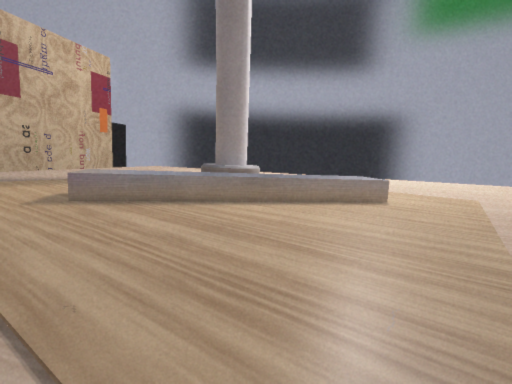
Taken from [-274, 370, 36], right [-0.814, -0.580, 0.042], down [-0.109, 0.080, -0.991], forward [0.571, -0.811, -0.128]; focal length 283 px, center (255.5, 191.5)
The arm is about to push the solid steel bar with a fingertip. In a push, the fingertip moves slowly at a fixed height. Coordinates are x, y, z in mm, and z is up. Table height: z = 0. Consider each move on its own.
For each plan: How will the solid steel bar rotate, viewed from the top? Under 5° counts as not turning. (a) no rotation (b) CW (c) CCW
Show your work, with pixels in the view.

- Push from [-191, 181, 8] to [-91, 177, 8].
Center of mass: [244, 186]
Path: [312, 197] to [214, 183]
The line of the push goes through the center of mass.
That leaves almost no lever to turn it.
Answer: a

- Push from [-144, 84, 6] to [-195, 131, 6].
Center of mass: [244, 186]
Path: [310, 185] to [341, 194]
Looking along the push, its line passes 81 mm left of the center of mass.
Pushing on the left turns it clockwise.
Answer: b

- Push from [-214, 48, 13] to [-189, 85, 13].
Center of mass: [244, 186]
Path: [386, 182] to [350, 182]
The line of the push goes through the center of mass.
That leaves almost no lever to turn it.
Answer: a

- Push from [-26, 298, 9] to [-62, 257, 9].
Center of mass: [244, 186]
Path: [30, 183] to [114, 184]
Looking along the push, its line passes 3 mm right of the center of mass.
That leaves almost no lever to turn it.
Answer: a

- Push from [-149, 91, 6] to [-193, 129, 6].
Center of mass: [244, 186]
Path: [311, 186] to [339, 193]
Looking along the push, its line passes 80 mm left of the center of mass.
Pushing on the left turns it clockwise.
Answer: b

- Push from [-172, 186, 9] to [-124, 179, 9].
Center of mass: [244, 186]
Path: [286, 193] to [241, 186]
Looking along the push, its line passes 1 mm left of the center of mass.
That leaves almost no lever to turn it.
Answer: a
